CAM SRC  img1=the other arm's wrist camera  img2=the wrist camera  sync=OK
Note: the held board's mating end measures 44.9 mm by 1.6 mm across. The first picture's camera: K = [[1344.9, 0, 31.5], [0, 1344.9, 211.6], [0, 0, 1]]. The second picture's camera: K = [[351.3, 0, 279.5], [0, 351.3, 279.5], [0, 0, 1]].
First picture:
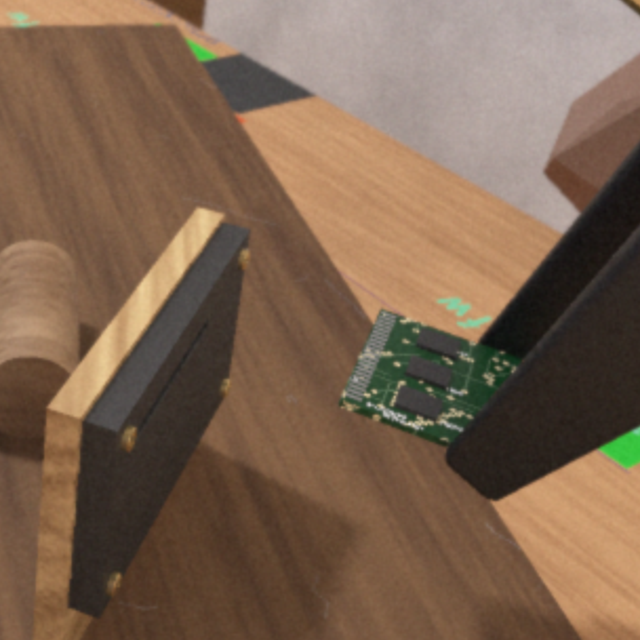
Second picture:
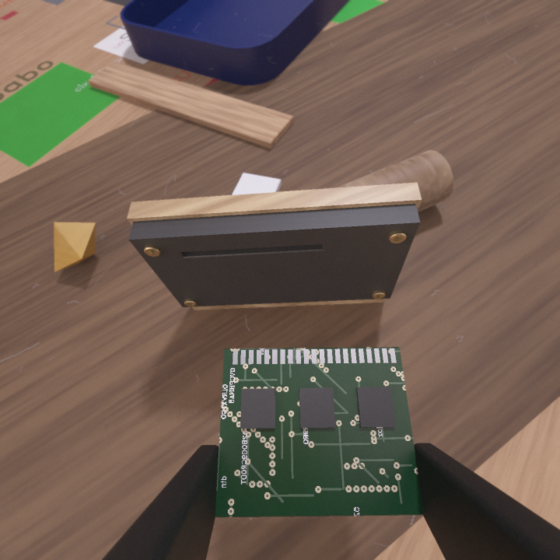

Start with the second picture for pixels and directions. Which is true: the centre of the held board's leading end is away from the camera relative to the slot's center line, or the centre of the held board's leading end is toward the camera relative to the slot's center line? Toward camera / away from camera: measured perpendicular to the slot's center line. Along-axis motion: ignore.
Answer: toward
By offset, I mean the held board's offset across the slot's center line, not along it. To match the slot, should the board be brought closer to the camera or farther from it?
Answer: Farther
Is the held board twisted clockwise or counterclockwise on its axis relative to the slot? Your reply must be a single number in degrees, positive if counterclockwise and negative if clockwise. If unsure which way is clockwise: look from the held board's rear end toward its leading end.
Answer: -5
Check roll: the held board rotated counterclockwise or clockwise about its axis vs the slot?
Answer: clockwise
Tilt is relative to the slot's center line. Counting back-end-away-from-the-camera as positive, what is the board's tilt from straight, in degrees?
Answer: 6 degrees
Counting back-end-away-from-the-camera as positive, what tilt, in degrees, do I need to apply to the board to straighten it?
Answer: -6 degrees
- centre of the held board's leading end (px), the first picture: (360, 353)
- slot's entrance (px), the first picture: (176, 373)
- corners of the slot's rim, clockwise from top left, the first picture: (210, 314), (209, 325), (137, 438), (139, 427)
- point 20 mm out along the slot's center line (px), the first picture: (266, 399)
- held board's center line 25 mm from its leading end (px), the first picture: (475, 396)
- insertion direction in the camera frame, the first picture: [-0.91, -0.24, 0.35]
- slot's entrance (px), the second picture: (251, 251)
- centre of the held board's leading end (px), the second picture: (311, 348)
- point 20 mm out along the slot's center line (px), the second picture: (248, 307)
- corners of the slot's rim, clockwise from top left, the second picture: (180, 252), (322, 244), (322, 250), (183, 257)
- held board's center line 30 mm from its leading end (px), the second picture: (317, 481)
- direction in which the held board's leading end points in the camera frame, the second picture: [-0.01, -0.92, 0.40]
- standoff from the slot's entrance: 35.1 mm
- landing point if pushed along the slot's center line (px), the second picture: (306, 238)
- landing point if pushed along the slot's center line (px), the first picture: (205, 310)
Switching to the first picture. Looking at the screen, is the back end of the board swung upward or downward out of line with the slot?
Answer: downward
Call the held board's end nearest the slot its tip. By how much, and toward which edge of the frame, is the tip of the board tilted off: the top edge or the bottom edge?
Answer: 5° toward the top edge
